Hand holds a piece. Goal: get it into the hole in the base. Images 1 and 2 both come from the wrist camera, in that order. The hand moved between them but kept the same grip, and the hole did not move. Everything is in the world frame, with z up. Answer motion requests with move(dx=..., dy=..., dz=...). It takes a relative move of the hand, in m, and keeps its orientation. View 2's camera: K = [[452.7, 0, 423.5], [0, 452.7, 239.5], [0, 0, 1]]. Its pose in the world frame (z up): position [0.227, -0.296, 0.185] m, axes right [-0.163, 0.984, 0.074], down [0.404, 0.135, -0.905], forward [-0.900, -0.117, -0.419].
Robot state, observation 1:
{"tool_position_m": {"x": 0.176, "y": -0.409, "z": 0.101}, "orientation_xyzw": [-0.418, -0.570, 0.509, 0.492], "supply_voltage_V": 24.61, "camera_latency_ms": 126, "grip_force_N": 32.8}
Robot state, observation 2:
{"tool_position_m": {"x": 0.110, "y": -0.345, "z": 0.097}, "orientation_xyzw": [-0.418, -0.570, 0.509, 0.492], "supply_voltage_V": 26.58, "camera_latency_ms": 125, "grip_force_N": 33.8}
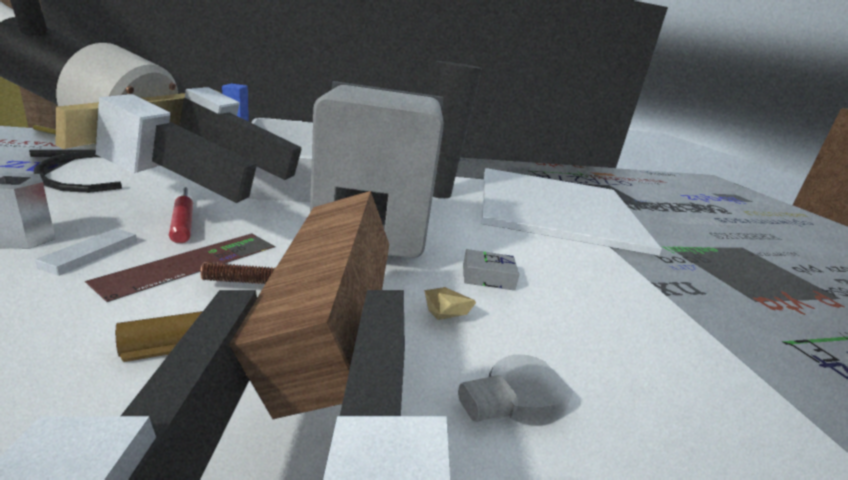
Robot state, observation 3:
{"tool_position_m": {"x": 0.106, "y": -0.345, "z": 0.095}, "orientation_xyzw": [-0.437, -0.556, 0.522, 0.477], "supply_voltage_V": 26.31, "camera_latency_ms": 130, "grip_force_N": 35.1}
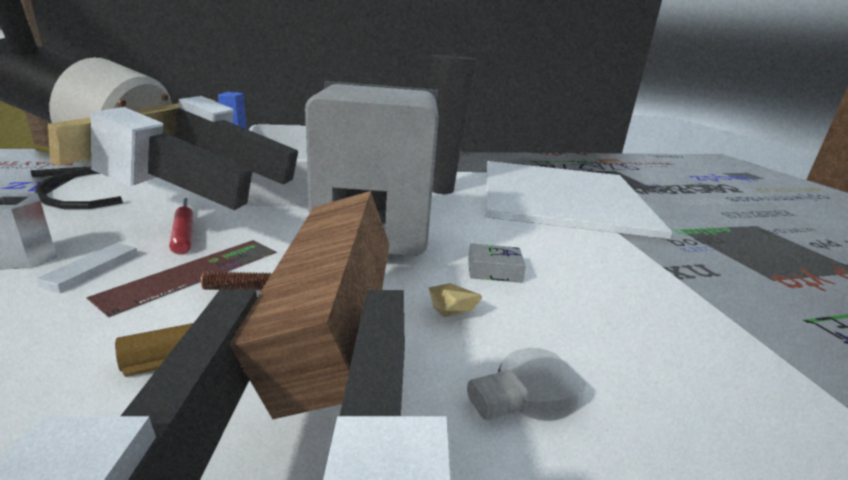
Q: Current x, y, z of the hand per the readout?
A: {"x": 0.106, "y": -0.345, "z": 0.095}
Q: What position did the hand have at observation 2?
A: {"x": 0.110, "y": -0.345, "z": 0.097}
